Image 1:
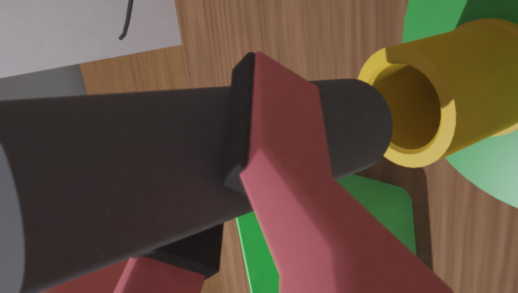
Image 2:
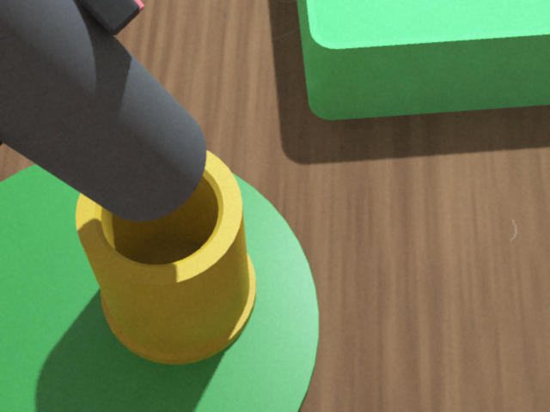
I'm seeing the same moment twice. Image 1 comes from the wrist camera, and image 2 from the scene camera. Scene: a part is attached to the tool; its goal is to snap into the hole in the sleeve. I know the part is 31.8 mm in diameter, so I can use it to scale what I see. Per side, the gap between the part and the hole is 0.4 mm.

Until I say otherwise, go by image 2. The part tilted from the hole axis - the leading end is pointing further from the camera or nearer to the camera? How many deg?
further, 7 degrees
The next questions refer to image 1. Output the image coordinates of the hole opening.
(400, 108)
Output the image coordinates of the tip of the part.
(348, 125)
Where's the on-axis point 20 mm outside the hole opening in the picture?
(360, 122)
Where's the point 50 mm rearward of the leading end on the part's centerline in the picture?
(250, 146)
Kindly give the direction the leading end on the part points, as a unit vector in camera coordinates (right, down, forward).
[0.66, -0.15, 0.74]
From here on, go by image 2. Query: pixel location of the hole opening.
(159, 209)
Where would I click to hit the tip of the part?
(147, 161)
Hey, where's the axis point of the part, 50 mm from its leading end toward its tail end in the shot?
(46, 78)
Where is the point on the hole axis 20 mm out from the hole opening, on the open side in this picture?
(149, 171)
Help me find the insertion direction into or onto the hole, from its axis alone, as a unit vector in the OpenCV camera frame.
[0.02, 0.49, 0.87]
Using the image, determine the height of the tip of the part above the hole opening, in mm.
25.4 mm
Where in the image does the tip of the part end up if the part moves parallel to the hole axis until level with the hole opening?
(159, 210)
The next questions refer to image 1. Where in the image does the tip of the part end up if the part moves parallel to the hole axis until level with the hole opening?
(399, 107)
